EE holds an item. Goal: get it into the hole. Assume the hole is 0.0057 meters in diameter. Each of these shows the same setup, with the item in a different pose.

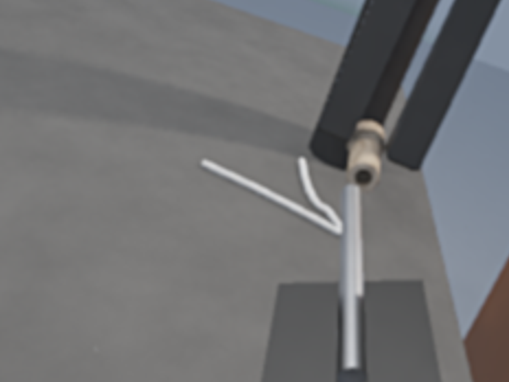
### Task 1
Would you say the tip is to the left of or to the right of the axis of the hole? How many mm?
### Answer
3.1 mm left

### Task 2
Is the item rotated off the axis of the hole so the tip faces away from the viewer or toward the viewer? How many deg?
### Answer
4 deg toward

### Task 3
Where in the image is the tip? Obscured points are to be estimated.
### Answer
(350, 193)

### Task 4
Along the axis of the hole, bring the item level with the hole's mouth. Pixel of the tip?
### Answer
(352, 181)

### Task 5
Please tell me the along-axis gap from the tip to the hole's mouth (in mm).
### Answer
8.7

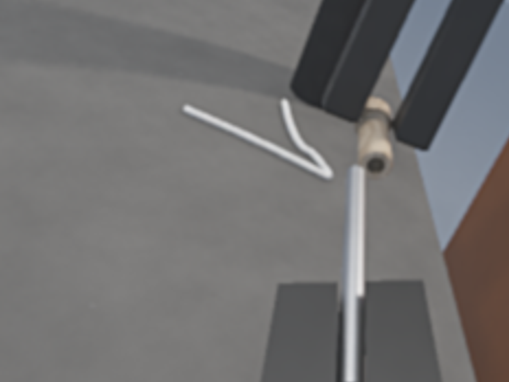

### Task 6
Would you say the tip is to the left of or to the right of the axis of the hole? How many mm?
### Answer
5.9 mm left

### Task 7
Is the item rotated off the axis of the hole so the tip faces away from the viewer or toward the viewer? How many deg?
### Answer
5 deg toward

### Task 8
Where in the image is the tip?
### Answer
(355, 173)

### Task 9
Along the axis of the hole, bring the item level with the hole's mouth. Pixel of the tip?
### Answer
(355, 163)

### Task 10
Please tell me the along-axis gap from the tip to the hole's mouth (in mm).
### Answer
6.2

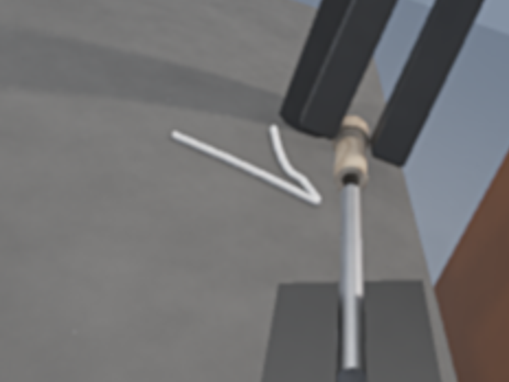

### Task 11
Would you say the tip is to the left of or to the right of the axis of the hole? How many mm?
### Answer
0.0 mm

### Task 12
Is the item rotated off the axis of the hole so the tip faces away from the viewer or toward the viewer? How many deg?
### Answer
0 deg

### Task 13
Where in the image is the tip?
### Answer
(350, 193)

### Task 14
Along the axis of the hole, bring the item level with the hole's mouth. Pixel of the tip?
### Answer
(350, 180)

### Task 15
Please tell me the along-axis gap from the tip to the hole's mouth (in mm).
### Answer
8.2

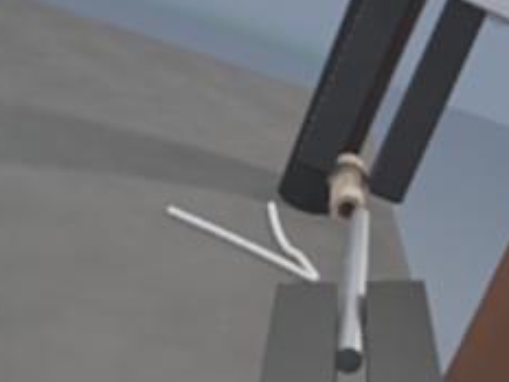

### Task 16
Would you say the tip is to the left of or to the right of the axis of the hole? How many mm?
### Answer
3.9 mm right

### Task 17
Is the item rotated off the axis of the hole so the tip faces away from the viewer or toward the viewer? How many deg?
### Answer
0 deg

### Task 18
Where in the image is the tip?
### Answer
(360, 217)

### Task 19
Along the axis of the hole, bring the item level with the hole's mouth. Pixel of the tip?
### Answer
(360, 214)

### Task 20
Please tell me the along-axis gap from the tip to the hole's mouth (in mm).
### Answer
2.5

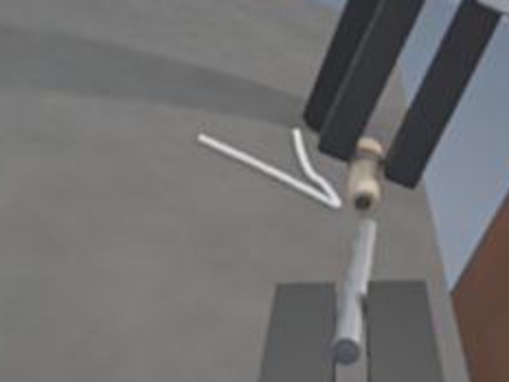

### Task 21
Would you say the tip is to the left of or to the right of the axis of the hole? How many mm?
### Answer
1.6 mm right

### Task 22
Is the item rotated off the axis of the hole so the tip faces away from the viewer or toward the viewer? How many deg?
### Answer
14 deg away

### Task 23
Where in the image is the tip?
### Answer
(367, 228)

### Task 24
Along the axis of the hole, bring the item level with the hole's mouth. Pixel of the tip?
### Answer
(368, 200)

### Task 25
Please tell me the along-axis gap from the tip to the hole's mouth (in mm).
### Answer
16.6

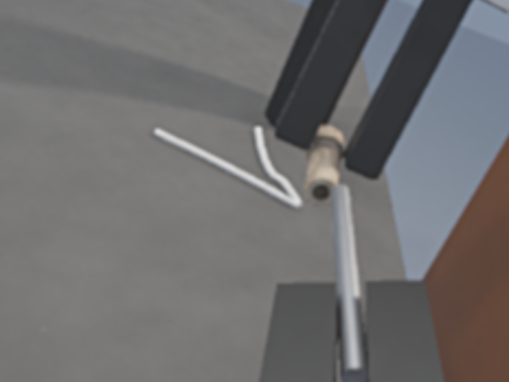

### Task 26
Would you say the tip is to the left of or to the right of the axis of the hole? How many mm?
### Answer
5.4 mm right

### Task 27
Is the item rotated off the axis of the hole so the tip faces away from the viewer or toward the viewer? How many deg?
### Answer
0 deg

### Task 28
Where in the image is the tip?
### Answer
(339, 192)

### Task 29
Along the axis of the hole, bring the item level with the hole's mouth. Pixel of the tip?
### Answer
(340, 182)

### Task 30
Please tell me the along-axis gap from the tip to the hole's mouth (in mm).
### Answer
6.2

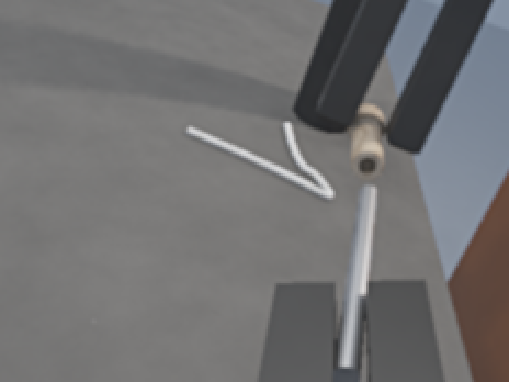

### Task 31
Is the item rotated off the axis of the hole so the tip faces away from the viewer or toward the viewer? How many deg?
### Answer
0 deg

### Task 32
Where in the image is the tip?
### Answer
(368, 193)

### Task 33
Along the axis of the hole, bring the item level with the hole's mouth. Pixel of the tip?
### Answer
(367, 176)

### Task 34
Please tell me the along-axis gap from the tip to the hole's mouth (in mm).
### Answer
11.2

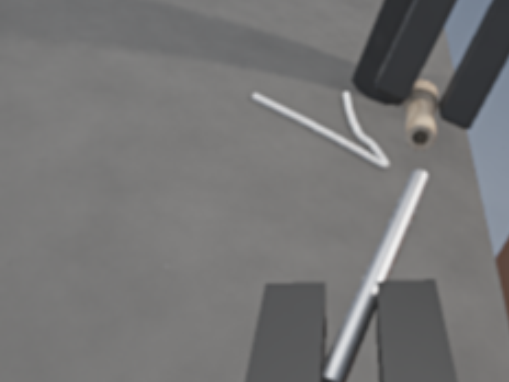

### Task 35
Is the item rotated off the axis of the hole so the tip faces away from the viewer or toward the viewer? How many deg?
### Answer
5 deg toward

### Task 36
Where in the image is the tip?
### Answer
(419, 177)

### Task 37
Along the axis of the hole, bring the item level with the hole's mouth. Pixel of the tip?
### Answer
(420, 132)

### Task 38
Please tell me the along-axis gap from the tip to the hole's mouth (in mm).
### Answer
30.6
